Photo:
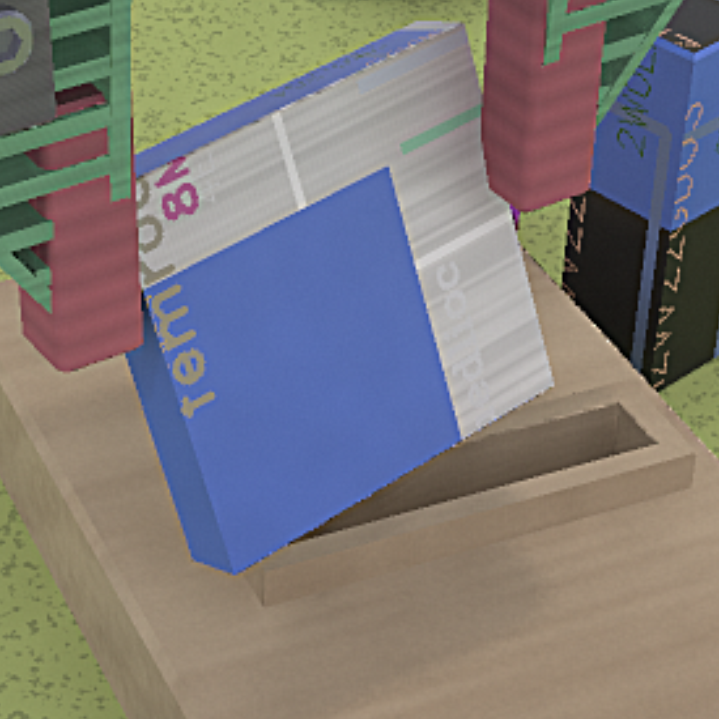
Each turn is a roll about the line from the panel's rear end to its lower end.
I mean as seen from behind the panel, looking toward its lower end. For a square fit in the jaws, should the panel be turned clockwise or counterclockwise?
Clockwise
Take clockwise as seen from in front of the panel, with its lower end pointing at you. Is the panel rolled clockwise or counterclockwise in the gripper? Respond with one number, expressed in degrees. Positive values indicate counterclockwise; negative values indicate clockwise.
-6
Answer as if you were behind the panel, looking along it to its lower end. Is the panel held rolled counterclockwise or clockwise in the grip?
Counterclockwise
